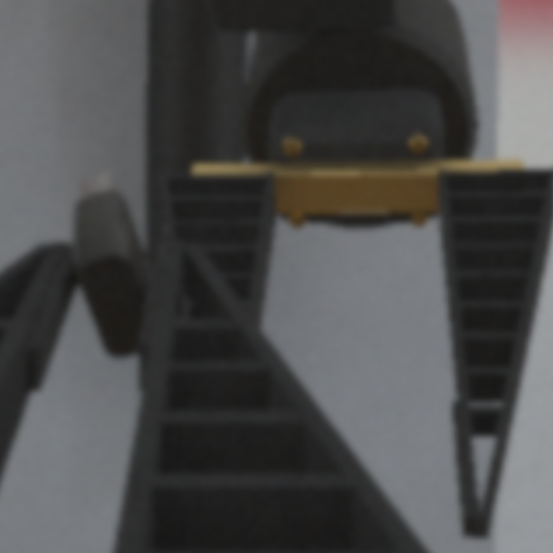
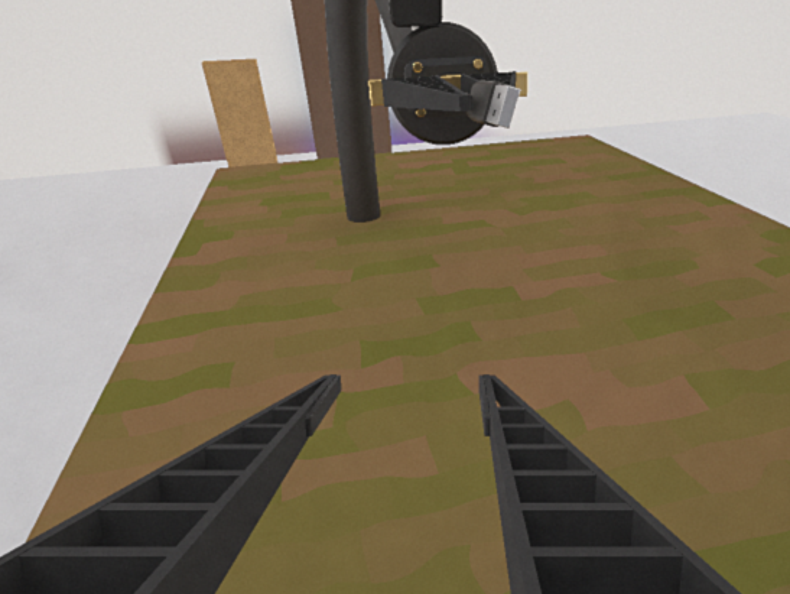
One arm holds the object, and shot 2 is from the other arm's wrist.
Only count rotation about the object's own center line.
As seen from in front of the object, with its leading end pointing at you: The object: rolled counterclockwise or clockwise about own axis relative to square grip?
clockwise
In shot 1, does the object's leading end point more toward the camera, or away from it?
away
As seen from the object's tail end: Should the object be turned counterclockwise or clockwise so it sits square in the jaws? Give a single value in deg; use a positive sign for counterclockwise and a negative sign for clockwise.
-19
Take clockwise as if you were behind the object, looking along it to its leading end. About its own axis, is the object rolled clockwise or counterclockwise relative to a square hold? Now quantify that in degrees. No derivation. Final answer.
19 degrees counterclockwise
